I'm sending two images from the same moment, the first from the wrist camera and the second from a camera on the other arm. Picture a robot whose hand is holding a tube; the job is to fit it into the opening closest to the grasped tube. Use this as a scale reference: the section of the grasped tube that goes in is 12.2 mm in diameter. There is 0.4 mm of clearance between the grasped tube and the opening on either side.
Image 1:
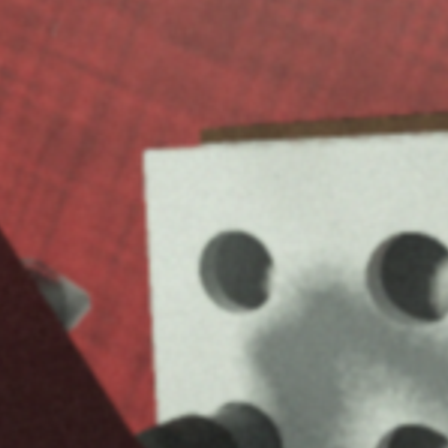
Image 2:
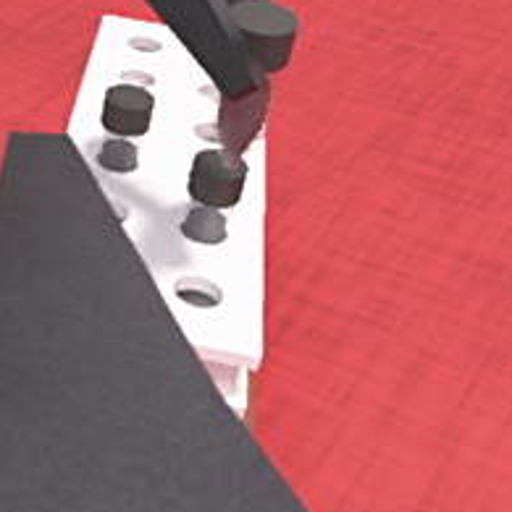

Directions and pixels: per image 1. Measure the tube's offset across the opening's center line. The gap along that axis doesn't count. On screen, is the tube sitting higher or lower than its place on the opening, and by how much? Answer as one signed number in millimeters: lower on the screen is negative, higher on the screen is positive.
+1 mm
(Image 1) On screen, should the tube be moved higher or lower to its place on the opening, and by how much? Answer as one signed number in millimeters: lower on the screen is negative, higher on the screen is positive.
-1 mm
